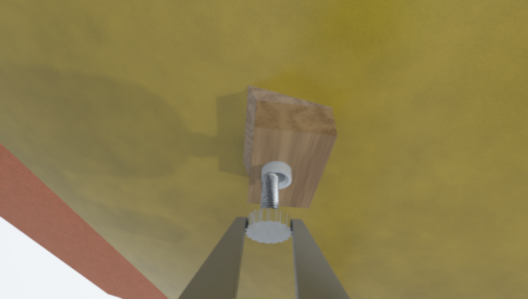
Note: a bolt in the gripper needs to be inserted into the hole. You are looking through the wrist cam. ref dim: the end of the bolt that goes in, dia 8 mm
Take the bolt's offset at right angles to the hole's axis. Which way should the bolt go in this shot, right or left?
It should go right.
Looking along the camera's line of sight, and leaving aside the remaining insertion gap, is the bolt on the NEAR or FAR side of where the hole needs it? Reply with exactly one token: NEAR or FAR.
NEAR
